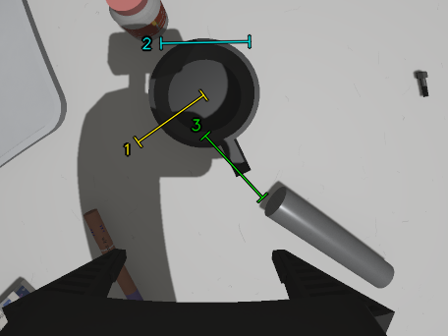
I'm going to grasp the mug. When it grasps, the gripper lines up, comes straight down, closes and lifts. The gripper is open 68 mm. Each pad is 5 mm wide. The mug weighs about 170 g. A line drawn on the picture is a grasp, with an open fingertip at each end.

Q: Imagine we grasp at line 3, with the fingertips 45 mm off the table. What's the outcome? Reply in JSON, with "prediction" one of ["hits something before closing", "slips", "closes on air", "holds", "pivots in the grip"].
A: {"prediction": "hits something before closing"}
